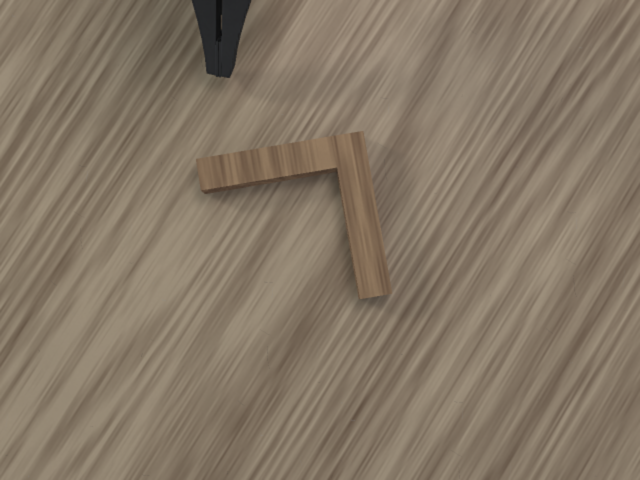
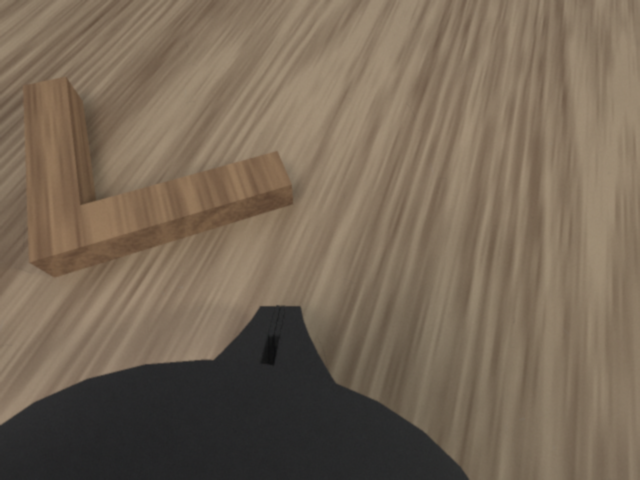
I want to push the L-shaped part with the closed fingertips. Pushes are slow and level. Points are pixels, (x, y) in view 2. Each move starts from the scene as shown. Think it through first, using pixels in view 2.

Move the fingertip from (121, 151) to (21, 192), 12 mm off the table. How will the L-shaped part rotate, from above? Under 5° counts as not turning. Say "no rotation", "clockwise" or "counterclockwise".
Center of mass: (119, 183)
Looking along the push, its line passes 16 mm right of the center of mass.
Pushing on the right turns it counterclockwise.
Answer: counterclockwise

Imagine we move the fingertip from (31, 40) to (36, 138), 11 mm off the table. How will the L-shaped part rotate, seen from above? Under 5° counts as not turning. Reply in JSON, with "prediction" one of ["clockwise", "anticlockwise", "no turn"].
Center of mass: (119, 183)
Looking along the push, its line passes 35 mm right of the center of mass.
Pushing on the right turns it counterclockwise.
Answer: {"prediction": "anticlockwise"}
